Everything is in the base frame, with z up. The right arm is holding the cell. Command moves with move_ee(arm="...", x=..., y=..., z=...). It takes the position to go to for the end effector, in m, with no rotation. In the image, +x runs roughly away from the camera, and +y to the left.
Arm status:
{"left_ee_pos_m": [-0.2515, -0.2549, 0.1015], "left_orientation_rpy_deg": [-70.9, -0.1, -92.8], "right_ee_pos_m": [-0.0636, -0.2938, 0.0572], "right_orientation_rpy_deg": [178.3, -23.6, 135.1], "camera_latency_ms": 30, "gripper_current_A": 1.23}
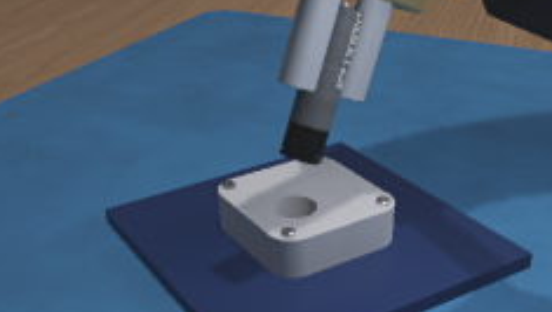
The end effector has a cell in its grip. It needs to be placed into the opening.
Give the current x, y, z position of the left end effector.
[-0.2515, -0.2549, 0.1015]
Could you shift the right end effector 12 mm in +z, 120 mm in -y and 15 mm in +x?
move_ee(arm="right", x=-0.0486, y=-0.4138, z=0.0692)
